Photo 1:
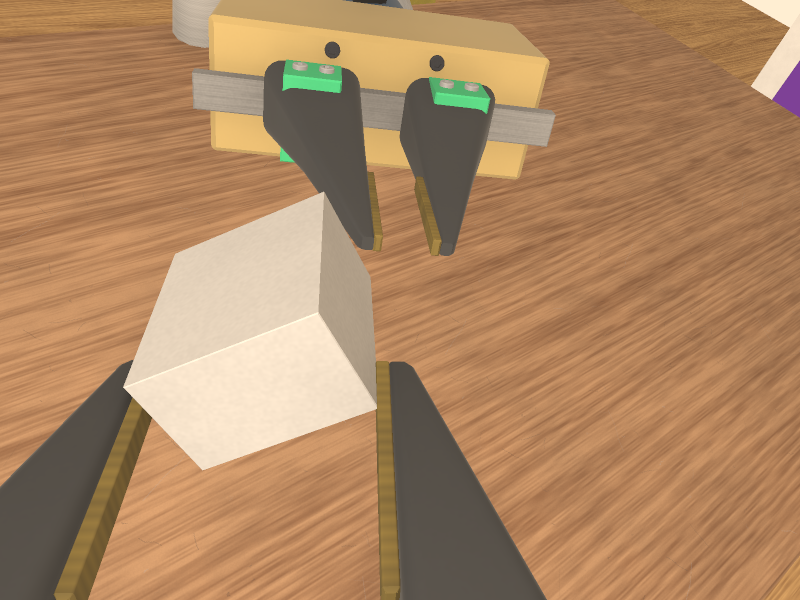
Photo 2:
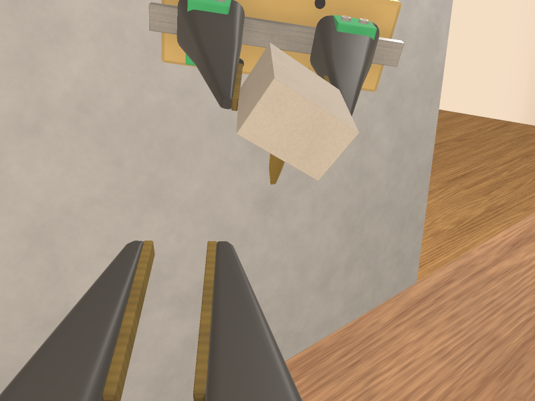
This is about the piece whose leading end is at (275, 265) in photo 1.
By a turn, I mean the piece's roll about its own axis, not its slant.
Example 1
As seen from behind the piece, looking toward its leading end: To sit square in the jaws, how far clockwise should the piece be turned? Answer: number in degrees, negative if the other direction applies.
25.5
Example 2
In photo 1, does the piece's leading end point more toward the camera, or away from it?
Away
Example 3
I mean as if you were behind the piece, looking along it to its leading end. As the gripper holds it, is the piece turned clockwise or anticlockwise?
Anticlockwise
